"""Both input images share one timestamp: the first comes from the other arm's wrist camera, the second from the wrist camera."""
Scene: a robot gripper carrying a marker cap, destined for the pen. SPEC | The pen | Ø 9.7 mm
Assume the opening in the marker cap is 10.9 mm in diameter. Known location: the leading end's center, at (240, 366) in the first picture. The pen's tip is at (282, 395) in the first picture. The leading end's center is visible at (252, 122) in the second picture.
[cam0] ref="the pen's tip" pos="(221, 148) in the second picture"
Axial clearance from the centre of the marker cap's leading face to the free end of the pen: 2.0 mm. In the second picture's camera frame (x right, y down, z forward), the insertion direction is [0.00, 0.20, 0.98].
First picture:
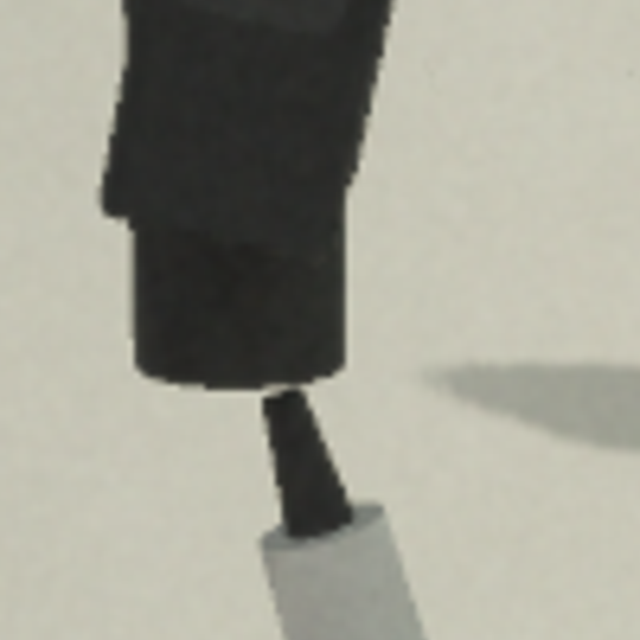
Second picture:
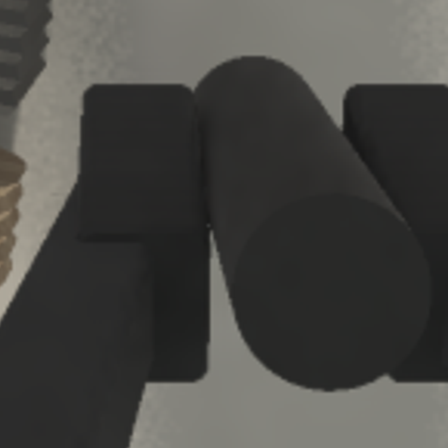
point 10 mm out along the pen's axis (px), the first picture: (238, 249)
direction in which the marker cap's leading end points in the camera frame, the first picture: [-0.01, 0.95, 0.31]
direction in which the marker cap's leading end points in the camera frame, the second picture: [-0.02, -0.07, 1.00]

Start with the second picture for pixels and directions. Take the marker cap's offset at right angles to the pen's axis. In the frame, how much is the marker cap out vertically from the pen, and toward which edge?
3 mm, toward the top edge

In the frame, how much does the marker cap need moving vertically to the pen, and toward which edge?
3 mm, toward the bottom edge

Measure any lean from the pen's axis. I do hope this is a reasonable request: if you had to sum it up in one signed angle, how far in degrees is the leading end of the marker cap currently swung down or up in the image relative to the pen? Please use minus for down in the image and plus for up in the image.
+16°
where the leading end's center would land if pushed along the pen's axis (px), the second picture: (250, 123)
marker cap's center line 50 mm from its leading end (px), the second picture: (322, 273)
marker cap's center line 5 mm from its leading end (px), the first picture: (239, 292)

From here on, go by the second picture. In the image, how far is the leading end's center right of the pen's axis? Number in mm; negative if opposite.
3

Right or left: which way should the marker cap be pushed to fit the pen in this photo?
It should be pushed to the left.
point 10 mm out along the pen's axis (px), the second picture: (228, 144)
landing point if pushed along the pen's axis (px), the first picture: (248, 394)
